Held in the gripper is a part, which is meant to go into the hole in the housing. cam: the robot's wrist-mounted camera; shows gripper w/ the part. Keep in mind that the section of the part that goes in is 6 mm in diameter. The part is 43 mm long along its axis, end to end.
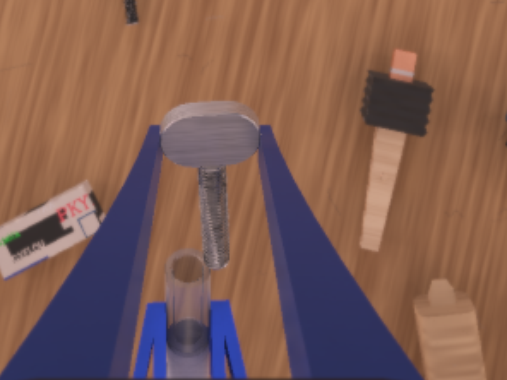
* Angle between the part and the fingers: 63°
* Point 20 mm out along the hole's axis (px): [188, 201]

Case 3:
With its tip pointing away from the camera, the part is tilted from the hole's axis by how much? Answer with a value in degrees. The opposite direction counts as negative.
0
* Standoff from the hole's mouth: 0.3 mm
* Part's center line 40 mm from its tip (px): [209, 120]

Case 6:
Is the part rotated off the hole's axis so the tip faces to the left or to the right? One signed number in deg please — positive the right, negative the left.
3
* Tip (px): [216, 258]

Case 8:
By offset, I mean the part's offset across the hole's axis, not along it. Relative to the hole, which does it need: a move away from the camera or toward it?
toward

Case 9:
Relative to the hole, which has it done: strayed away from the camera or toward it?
away

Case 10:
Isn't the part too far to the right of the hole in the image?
Yes

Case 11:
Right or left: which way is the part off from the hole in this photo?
It's off to the right.
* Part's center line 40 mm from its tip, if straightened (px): [220, 120]
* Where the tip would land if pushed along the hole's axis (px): [216, 259]
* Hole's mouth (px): [188, 267]
